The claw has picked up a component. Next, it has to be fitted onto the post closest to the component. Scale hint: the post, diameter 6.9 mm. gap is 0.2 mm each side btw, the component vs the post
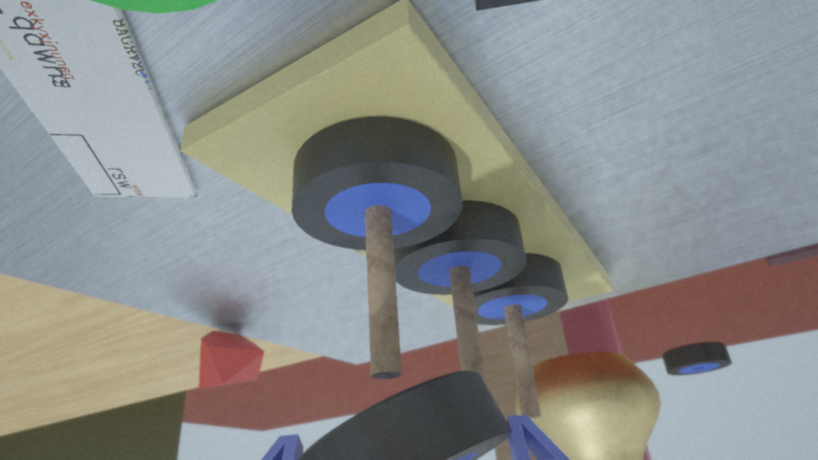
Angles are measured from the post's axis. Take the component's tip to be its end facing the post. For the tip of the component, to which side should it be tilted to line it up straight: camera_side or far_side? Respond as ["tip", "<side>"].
["tip", "camera_side"]

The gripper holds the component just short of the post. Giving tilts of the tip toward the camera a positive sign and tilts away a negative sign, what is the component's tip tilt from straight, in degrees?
-3.1°

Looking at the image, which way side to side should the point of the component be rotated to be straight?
Right

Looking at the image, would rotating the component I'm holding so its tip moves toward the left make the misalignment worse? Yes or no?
Yes

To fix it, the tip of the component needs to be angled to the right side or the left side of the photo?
It needs to be angled to the right side.

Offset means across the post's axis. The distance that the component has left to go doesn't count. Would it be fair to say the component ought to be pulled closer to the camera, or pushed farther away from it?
pulled

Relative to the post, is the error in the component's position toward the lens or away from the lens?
Away from the lens

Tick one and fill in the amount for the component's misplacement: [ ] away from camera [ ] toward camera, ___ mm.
Away from camera, 2.4 mm
